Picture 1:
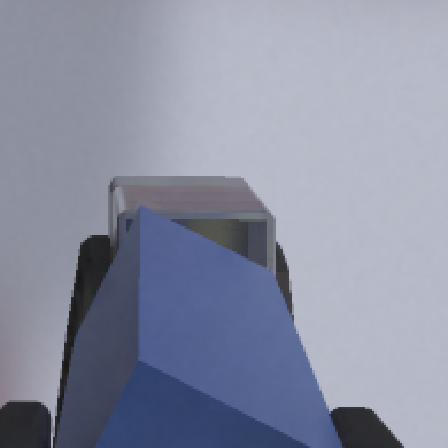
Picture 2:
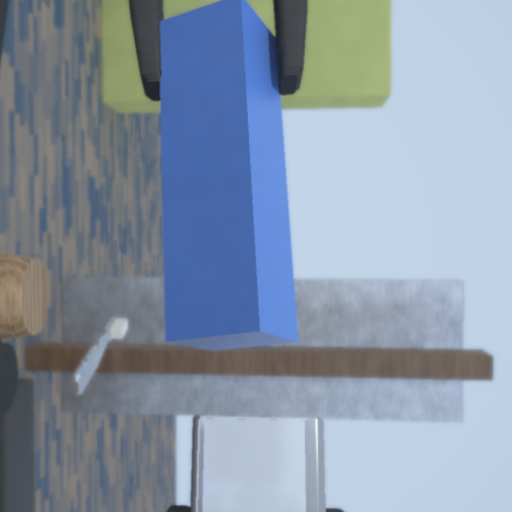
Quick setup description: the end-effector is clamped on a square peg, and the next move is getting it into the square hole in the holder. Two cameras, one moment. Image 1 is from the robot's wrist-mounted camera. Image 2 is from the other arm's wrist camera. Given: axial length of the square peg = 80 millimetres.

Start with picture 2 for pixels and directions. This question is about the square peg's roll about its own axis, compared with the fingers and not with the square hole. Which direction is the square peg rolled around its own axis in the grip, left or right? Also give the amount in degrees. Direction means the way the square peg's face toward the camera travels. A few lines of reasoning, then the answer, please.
Across its tip, its midline runs from (190, 346) to (280, 337)
Square in the fingers, that would run from (184, 344) to (283, 339)
So it's rolled about 26° left
So: 26° left
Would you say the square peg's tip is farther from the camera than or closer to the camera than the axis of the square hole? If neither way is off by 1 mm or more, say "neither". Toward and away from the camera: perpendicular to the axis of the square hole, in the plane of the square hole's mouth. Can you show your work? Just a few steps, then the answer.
Picture 2: tip at (234, 342), square hole at (256, 417)
Picture 1: tip at (173, 305), square hole at (196, 291)
Let g be the gap along the axis, d the offset away from picture 2's camera, and s the offset to the right in picture 2
s ≈ -5.1 mm
In picture 2 it looks 16.6 mm out along the axis: 1.0 g - 0.03 d = 16.6
In picture 1 it looks 0.6 mm out along the axis: 0.25 g - 0.89 d + 0.39 s = 0.6
Solving: g = 16.7 mm, d = 1.8 mm
So: Farther
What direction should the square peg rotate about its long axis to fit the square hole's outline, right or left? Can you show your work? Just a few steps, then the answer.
Across its tip, its midline runs from (190, 346) to (280, 337)
Matched to the square hole, that would run from (184, 344) to (283, 339)
So it's rolled about 26° left
So: Right
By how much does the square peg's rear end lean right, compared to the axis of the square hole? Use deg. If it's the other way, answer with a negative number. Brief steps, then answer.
Tip at (234, 342)
50 mm back along its center line: (224, 138)
If it were straight, that would be at (236, 138)
The difference has a component of 12.1 px left
At about 4.07 px/mm, that's 12.1 / 4.07 = 3.0 mm
Its rear end leans asin(3.0 / 50) = 3° that way, so its tip points right
So: -3
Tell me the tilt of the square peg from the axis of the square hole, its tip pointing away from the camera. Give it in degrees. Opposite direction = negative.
0
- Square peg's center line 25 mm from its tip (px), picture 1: (177, 352)
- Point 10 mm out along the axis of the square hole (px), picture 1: (202, 306)
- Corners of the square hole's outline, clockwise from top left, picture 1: (126, 219), (267, 220), (265, 363), (124, 363)
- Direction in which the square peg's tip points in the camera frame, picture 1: [0.01, 0.06, 1.00]
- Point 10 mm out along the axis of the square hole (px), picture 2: (256, 371)
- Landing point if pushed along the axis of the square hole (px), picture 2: (233, 417)
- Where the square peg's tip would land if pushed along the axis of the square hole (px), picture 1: (165, 279)
